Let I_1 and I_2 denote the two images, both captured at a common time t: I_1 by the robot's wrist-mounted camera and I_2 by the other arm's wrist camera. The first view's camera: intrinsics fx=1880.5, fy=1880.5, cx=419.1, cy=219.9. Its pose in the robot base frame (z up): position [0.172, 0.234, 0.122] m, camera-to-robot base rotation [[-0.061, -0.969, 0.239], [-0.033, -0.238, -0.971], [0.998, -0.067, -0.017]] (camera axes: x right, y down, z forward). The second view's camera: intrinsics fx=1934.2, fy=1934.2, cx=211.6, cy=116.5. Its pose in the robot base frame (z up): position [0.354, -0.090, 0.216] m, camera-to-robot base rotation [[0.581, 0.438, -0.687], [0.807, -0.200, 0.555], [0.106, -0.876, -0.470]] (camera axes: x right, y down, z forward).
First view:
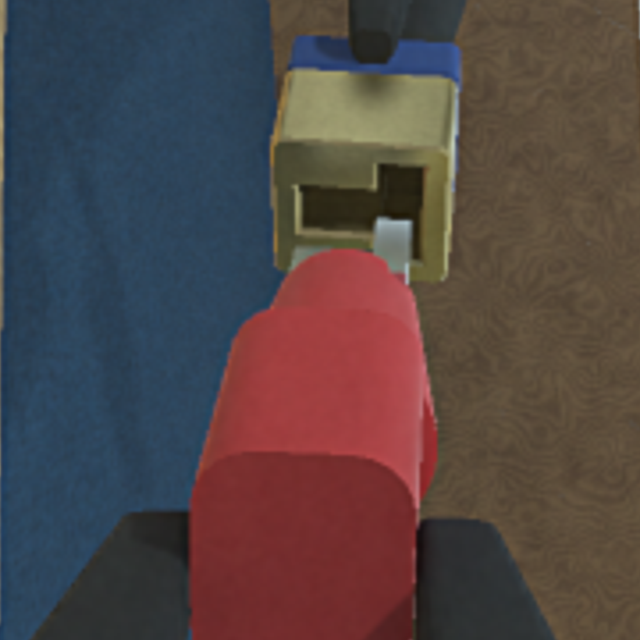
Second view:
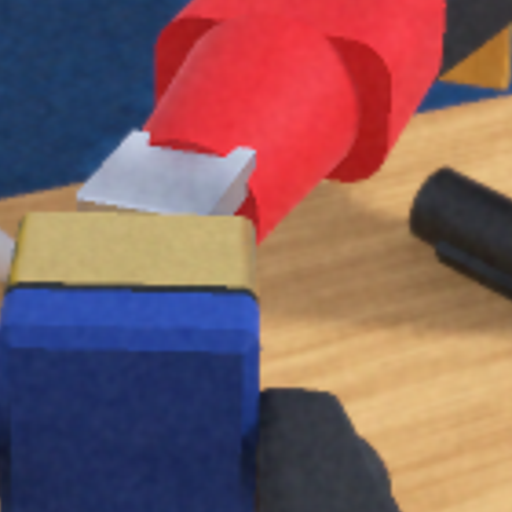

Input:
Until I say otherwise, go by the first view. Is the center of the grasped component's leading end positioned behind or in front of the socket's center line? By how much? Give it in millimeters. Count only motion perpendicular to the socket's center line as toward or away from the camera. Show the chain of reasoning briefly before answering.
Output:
The first view: tip at (352, 269), socket at (360, 213)
The second view: tip at (138, 267), socket at (136, 316)
Let g be the gap along the axis, d the offset away from the first view's camera, and s the offset to the right in the first view
s ≈ 0.0 mm
In the first view it looks 6.8 mm out along the axis: 0.65 g + 0.76 d = 6.8
In the second view it looks -0.2 mm across the axis (right is positive): -0.98 d - 0.17 s = -0.2
Solving: g = 10.2 mm, d = 0.2 mm
=> behind, 0.2 mm

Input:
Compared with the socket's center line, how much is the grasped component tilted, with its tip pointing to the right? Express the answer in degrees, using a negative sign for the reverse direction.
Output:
0

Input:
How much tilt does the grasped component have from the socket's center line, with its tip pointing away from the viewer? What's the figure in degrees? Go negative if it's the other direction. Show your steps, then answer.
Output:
If it were straight, the grasped component would be seen about 42° from end-on
It's seen about 23° from end-on
Its rear end leans 42 - 23 = 19° toward the viewer, so its tip points away from the viewer
=> 19

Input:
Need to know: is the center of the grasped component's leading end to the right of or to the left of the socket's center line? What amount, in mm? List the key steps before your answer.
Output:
Tip at (352, 269), socket at (360, 213)
Gap along the axis ≈ 10.4 mm
Pushed straight in, it lands at (360, 214)
Its miss has a component of 0.1 px to the right
Scale that way ≈ 7.92 px/mm
Offset = 0.1 / 7.92 = 0.0 mm
=> 0.0 mm
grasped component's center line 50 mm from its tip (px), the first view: (322, 469)
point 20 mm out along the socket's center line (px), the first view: (344, 322)
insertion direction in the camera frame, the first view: [0.07, -0.64, 0.76]
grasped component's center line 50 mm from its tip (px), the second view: (281, 84)
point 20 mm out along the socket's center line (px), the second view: (143, 226)
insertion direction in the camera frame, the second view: [0.00, 0.38, -0.92]
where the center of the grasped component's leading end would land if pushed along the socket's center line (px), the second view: (134, 316)
